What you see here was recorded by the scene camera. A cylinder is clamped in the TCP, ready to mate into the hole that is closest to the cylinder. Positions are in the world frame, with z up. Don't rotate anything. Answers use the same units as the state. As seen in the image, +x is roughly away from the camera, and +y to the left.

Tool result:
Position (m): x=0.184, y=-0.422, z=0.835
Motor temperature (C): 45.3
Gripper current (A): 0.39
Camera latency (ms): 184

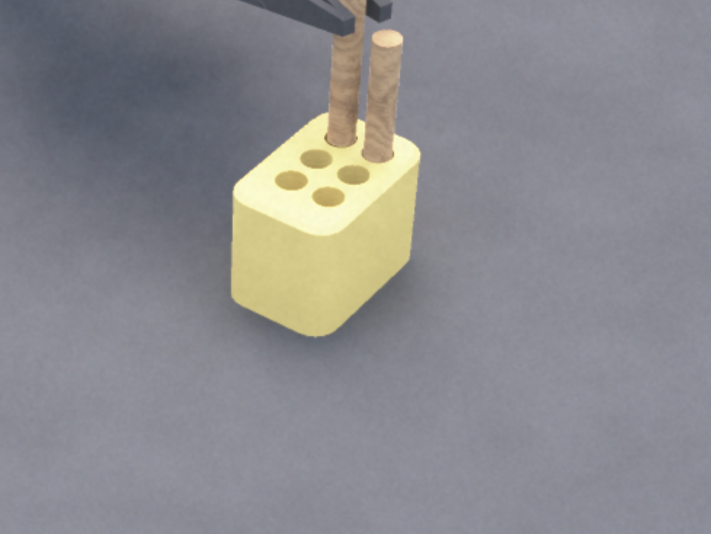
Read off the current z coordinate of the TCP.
0.835
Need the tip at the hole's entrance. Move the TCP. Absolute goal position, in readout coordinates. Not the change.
x=0.184, y=-0.422, z=0.835
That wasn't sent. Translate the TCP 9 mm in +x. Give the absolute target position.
x=0.193, y=-0.422, z=0.835
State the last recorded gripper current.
0.39 A
